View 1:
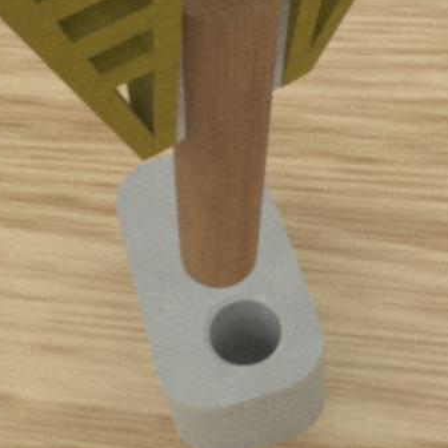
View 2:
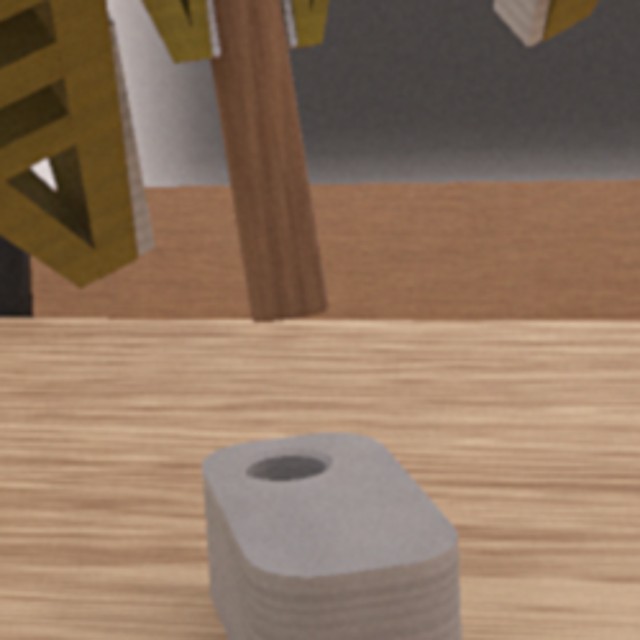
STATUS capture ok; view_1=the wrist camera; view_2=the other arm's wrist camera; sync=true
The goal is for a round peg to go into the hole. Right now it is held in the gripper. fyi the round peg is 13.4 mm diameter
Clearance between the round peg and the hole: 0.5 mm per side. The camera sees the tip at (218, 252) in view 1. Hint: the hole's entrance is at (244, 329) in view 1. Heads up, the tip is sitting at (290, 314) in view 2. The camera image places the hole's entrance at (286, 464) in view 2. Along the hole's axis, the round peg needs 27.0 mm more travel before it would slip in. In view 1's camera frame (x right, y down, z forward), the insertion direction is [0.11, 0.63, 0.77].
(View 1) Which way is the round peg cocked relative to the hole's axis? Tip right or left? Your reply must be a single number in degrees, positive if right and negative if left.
-5

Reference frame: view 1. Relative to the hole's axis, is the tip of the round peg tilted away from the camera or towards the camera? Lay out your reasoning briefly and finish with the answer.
Tip at (218, 252)
50 mm back along its center line: (220, 83)
If it were straight, that would be at (177, 47)
The difference has a component of 39.3 px towards the camera
At about 5.46 px/mm, that's 39.3 / 5.46 = 7.2 mm
Its back end leans asin(7.2 / 50) = 8° that way, so its tip points away from the camera
Answer: Away

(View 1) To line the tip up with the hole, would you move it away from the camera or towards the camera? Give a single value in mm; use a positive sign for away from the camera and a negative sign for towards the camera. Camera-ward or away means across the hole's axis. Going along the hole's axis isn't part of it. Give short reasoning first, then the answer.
View 1: tip at (218, 252), hole at (244, 329)
View 2: tip at (290, 314), hole at (286, 464)
Let g be the gap along the axis, d the offset away from view 1's camera, and s the offset to the right in view 1
s ≈ -2.1 mm
In view 1 it looks 13.6 mm out along the axis: 0.48 g + 0.88 d + 0.01 s = 13.6
In view 2 it looks 25.2 mm out along the axis: 0.94 g - 0.34 d - 0.03 s = 25.2
Solving: g = 27.0 mm, d = 0.7 mm
Answer: -0.7

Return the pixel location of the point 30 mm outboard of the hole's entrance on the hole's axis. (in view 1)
(229, 244)

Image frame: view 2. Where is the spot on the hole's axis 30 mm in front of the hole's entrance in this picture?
(277, 297)

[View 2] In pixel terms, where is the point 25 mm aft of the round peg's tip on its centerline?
(267, 171)

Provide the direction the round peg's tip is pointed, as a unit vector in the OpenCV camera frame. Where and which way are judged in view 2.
[0.16, 0.99, 0.04]

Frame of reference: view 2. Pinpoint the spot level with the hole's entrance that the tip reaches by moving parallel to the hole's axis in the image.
(298, 464)

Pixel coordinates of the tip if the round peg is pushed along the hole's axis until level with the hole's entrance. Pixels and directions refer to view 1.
(233, 327)

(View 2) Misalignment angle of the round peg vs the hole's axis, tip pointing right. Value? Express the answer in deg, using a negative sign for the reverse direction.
6

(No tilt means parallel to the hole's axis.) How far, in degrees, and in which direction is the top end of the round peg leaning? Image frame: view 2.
6° to the left
